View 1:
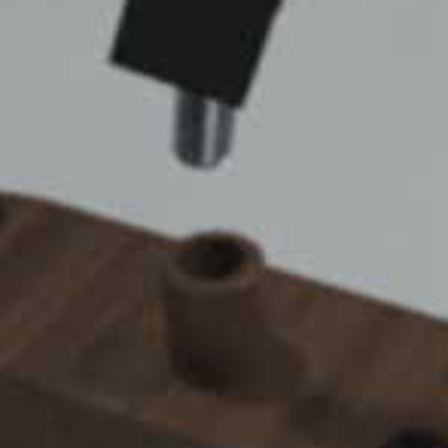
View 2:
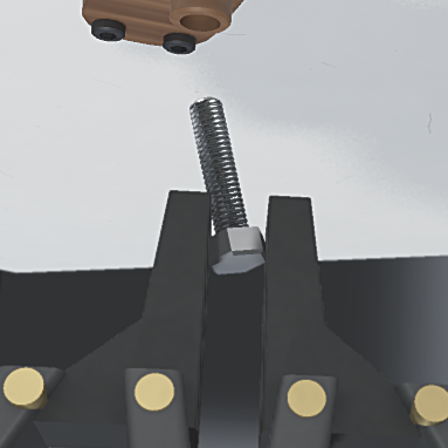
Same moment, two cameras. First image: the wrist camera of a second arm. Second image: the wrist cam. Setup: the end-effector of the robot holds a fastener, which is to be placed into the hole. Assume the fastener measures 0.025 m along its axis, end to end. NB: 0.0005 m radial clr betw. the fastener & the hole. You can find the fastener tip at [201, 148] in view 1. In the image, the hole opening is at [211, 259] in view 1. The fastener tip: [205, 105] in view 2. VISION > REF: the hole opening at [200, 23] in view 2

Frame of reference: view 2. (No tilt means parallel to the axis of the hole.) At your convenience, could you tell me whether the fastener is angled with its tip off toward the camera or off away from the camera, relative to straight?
Away

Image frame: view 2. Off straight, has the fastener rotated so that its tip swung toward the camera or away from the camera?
Away from the camera

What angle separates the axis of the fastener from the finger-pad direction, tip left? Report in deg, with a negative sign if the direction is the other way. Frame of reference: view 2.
14

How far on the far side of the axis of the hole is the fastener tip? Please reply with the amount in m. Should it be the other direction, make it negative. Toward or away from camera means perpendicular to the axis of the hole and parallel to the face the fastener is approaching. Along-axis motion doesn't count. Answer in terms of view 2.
-0.001

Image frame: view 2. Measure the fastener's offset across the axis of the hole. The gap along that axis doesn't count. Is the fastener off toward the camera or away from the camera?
toward the camera

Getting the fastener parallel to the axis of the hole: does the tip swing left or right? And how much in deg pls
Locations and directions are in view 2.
13 degrees right

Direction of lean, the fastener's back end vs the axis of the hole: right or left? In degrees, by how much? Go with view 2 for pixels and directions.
13 degrees right
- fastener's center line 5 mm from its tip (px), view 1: [204, 109]
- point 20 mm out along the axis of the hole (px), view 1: [190, 63]
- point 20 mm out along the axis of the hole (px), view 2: [193, 155]
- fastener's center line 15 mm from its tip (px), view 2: [225, 199]
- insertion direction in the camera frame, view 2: [0.04, -0.99, 0.12]
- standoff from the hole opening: 0.013 m
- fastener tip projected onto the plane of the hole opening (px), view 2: [209, 22]
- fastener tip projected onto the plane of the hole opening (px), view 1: [214, 270]

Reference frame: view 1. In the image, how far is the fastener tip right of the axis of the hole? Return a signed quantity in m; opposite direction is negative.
0.000

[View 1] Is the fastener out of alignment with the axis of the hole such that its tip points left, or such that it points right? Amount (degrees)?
6 degrees left

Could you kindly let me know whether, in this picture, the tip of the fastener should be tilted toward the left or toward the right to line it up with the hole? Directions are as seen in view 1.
The tip should be tilted toward the right.
